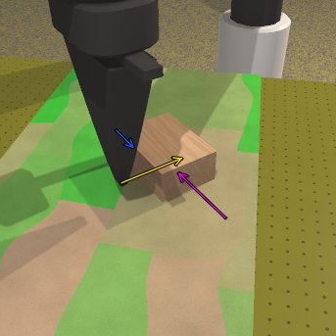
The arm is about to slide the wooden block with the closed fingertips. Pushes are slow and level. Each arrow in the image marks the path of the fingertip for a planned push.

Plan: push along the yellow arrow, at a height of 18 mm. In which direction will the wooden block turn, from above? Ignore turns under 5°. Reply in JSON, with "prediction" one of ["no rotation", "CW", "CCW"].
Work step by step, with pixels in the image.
The push goes from [121, 183] to [181, 158].
In the image, it goes mostly right.
The center of mass is at [165, 154]. Projected to the push's height, it's at [165, 149].
The push's line passes below the center of mass.
Pushing right, below the center of mass, turns it counterclockwise.
Answer: {"prediction": "CCW"}
